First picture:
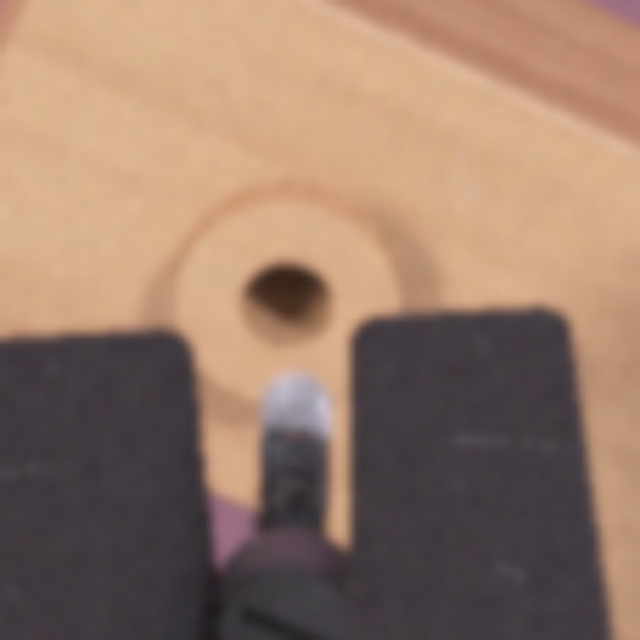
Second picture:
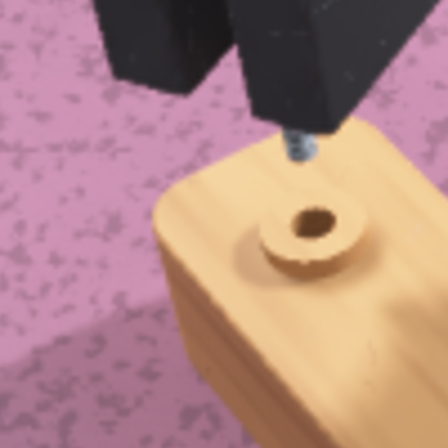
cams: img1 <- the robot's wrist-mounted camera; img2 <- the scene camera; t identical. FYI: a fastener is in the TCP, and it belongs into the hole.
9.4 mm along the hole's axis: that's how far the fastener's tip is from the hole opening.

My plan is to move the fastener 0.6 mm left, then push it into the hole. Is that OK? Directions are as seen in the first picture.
Yes. It's already straight, so go ahead.
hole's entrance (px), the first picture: [287, 305]
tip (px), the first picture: [296, 402]
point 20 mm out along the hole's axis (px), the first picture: [278, 519]
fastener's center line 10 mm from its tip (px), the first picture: [293, 516]
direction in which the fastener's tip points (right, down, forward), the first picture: [-0.04, -0.48, 0.88]
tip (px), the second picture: [302, 152]
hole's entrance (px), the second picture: [313, 223]
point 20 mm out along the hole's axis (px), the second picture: [280, 63]
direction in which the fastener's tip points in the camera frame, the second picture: [0.02, 0.72, 0.69]
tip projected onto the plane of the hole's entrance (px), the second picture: [317, 225]
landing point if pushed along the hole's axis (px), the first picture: [299, 308]
